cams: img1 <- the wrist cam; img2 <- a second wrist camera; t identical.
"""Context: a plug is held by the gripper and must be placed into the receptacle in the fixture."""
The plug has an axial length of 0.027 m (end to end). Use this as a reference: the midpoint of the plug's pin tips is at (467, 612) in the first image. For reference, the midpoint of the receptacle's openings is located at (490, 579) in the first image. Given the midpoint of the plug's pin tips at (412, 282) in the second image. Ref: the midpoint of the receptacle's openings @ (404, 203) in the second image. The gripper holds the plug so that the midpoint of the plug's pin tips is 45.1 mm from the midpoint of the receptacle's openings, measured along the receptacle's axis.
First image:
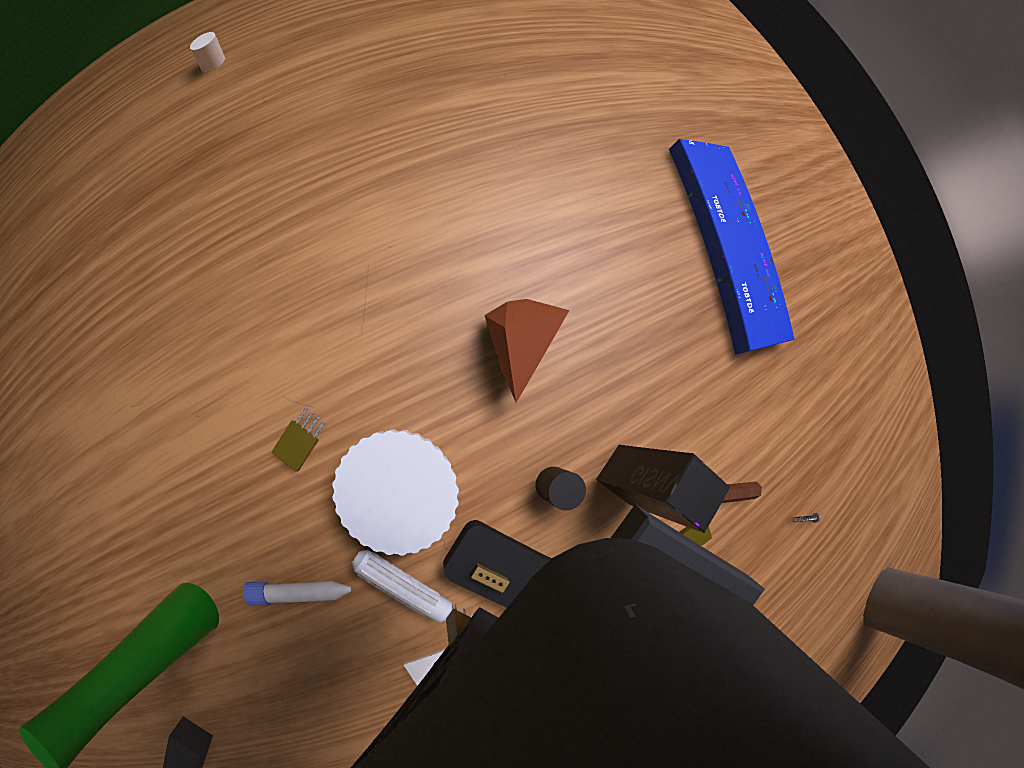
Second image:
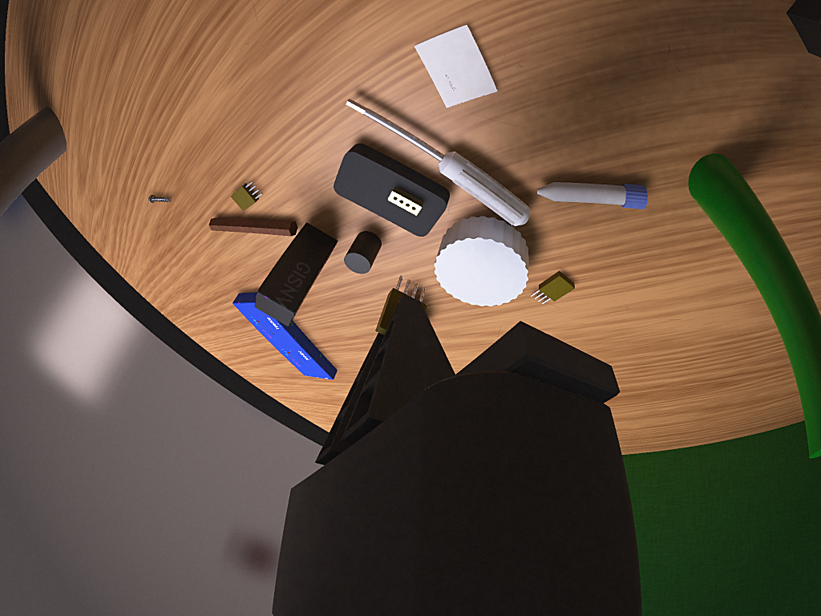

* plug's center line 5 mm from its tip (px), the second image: (410, 291)
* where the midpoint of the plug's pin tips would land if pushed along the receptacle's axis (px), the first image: (455, 565)
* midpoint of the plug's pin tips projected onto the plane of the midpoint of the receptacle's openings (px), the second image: (435, 218)
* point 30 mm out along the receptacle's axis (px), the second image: (385, 240)
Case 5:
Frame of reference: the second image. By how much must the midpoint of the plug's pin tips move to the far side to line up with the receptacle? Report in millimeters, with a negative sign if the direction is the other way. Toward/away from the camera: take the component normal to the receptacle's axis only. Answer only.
-1.1
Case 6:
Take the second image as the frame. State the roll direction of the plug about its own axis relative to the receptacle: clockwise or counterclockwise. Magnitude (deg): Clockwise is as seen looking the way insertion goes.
clockwise, 2 degrees
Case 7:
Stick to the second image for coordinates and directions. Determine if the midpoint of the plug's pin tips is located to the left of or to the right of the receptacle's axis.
right
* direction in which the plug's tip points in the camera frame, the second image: [0.23, -0.79, 0.57]
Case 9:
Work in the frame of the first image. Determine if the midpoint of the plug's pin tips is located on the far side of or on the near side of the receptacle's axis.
near side
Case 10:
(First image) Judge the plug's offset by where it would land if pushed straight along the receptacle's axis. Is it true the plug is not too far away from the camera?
Yes
